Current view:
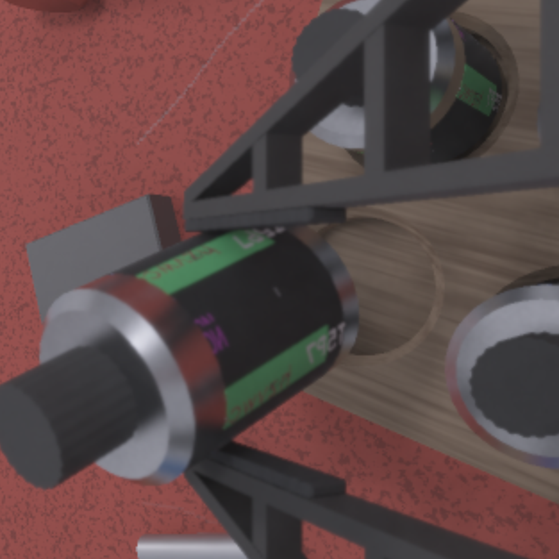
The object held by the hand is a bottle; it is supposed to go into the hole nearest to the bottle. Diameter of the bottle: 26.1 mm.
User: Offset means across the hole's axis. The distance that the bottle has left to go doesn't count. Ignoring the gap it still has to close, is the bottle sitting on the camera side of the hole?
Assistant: Yes

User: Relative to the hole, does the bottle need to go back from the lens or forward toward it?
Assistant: Back from the lens, 7 mm.

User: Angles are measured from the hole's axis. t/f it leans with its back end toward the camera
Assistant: false

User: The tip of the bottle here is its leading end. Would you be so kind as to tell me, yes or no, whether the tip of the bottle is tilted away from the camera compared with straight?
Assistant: No

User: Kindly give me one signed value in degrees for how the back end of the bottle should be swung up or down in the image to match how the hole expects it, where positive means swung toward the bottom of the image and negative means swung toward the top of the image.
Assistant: -17°

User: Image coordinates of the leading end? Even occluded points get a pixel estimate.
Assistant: (282, 292)

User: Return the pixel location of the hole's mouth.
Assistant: (355, 286)

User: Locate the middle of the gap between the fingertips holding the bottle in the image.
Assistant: (199, 333)

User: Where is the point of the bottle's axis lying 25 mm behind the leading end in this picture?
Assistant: (172, 353)

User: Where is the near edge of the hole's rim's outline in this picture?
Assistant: (432, 282)

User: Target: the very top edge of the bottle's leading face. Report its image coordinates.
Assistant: (263, 221)

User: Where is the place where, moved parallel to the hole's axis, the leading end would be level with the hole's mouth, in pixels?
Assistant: (391, 286)

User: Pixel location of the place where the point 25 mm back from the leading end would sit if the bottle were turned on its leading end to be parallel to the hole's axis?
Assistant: (195, 296)

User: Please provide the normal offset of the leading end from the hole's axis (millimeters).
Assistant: 7

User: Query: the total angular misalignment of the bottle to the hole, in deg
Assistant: 21
